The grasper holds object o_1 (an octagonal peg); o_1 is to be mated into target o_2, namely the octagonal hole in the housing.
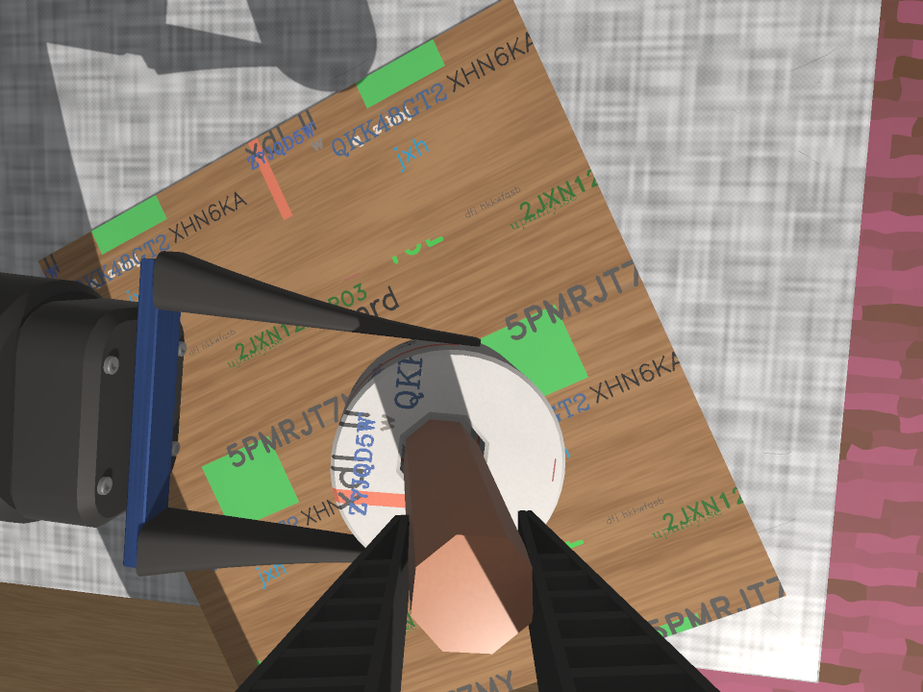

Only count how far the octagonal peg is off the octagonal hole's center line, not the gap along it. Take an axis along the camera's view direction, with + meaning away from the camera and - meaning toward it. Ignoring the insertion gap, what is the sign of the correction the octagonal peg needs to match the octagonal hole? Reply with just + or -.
+

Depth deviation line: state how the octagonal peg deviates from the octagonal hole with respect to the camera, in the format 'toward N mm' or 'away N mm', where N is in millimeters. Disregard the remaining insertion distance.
toward 0.7 mm
